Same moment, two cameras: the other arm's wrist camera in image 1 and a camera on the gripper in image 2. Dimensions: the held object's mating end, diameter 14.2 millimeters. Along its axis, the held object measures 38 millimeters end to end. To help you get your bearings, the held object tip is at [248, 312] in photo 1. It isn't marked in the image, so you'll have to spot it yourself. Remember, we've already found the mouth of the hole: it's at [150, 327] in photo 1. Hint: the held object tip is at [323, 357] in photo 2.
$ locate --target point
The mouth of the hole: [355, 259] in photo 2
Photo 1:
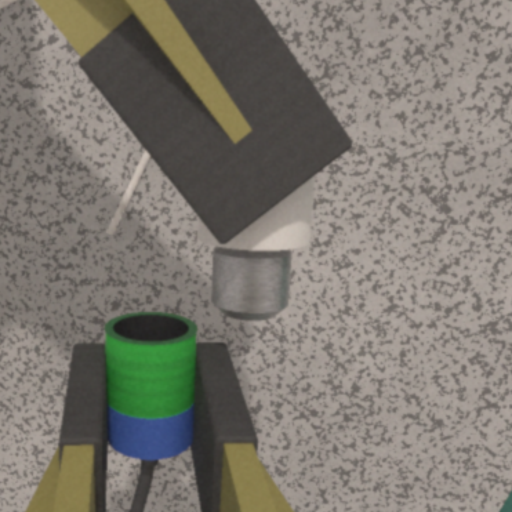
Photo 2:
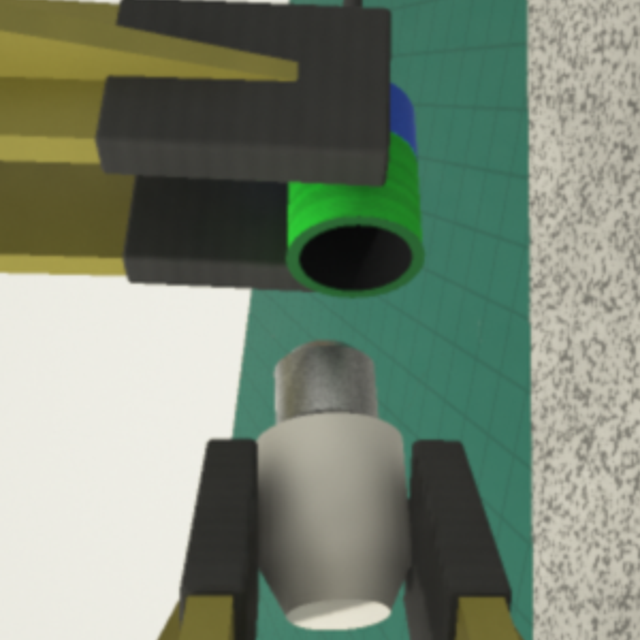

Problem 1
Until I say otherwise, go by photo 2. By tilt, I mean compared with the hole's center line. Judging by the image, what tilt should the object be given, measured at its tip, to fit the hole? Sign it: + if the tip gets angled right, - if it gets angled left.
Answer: 2°

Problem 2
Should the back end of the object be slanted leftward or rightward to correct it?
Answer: It should be slanted leftward.

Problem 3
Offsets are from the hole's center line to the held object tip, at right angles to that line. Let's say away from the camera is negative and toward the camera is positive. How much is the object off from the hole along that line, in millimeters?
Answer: -17.9 mm

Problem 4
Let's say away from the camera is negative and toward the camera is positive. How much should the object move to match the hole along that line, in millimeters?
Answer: +17.9 mm

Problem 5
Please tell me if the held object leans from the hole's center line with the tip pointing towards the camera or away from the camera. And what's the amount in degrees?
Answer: 0 degrees

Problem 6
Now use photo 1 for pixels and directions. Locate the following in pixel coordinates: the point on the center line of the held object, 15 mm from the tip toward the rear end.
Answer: [253, 233]

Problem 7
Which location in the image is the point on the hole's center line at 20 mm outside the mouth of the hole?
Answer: [151, 225]

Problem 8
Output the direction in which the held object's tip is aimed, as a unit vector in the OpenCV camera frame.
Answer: [-0.01, 0.96, 0.29]

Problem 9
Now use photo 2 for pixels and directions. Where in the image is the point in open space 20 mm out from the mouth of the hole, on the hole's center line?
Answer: [358, 394]

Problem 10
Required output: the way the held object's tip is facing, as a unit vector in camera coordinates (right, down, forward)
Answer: [-0.05, -0.88, 0.47]

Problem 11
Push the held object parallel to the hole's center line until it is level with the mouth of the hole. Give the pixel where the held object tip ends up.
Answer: [323, 332]

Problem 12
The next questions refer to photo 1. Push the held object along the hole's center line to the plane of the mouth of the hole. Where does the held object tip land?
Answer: [247, 333]

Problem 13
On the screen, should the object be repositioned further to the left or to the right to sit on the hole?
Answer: It should be repositioned further to the left.
